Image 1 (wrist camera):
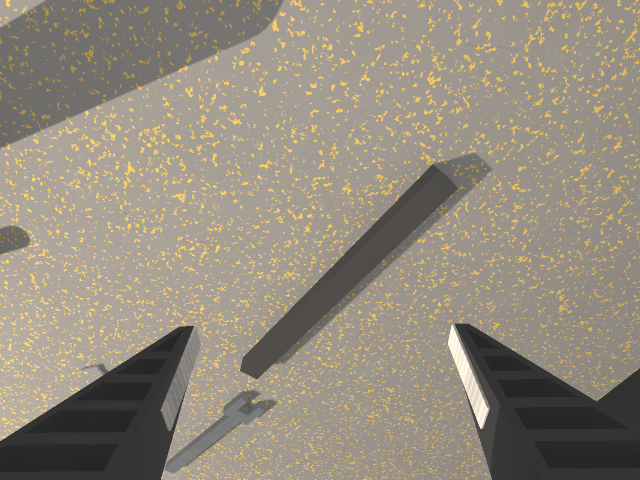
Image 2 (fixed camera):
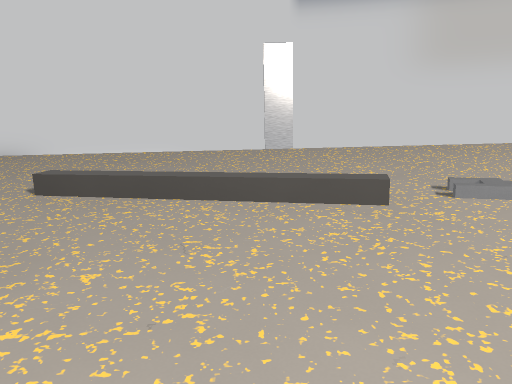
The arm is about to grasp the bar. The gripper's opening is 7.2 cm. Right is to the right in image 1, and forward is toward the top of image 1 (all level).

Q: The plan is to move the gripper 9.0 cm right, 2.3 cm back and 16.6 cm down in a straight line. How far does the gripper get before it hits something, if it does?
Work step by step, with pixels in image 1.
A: Path of the gripper's tip: (324, 334) to (452, 184)
Height above the table: 17.6 cm to 1.0 cm
Nothing is in the way.
Answer: All the way
